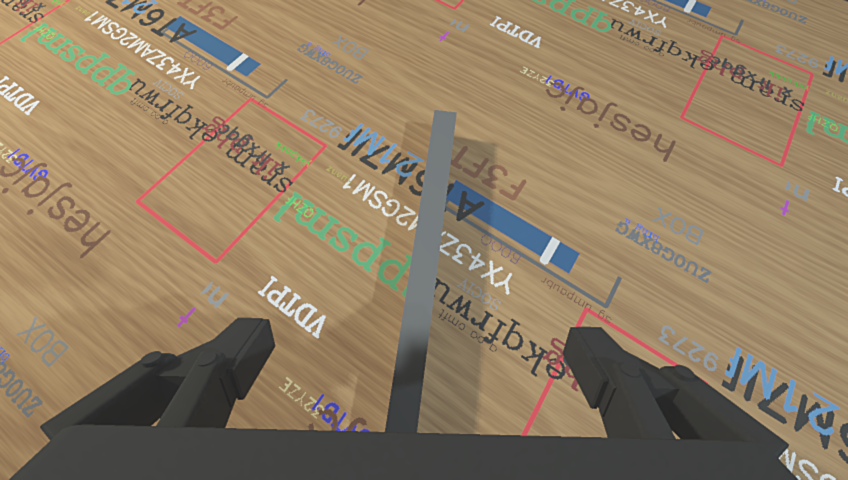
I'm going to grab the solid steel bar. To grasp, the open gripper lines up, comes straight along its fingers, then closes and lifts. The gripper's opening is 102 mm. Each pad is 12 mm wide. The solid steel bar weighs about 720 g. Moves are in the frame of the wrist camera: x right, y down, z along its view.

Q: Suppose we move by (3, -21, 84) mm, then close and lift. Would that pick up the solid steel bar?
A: Yes
